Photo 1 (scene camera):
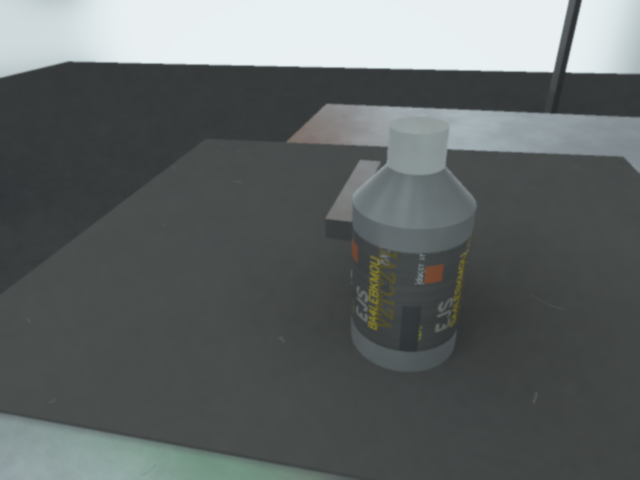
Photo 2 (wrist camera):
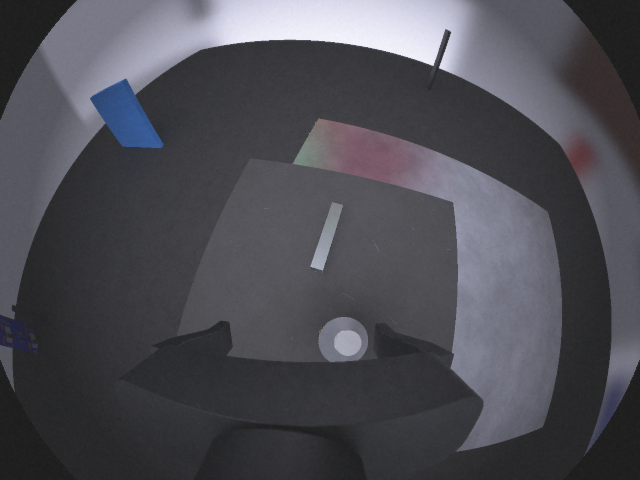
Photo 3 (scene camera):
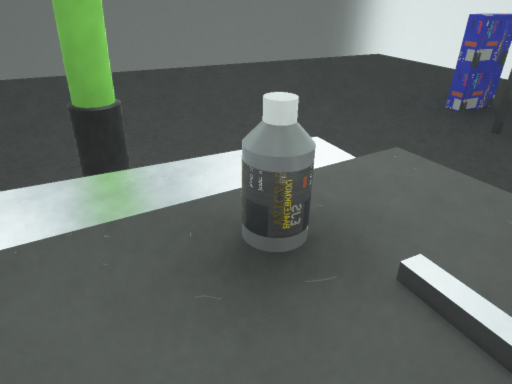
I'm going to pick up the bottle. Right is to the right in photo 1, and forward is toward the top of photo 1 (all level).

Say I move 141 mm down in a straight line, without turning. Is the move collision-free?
No.
